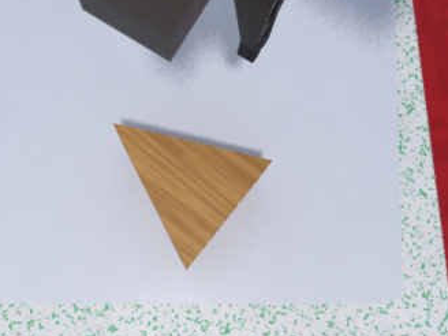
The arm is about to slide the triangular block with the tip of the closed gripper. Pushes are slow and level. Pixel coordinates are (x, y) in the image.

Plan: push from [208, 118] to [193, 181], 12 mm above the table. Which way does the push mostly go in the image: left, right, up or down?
down

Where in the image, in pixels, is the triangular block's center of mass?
[190, 192]

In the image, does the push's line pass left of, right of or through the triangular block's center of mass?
Through it

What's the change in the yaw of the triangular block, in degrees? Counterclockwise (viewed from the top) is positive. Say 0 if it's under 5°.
0
